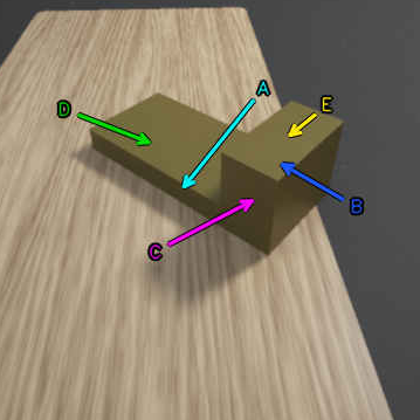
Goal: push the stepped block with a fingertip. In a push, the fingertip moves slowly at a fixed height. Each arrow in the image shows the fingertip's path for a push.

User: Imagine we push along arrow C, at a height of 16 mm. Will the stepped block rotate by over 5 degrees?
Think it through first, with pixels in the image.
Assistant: The push goes from (169, 244) to (251, 201).
In the image, it goes mostly right.
The center of mass is at (226, 160).
The push's line passes below the center of mass.
Pushing right, below the center of mass, turns it counterclockwise.
Answer: Yes.
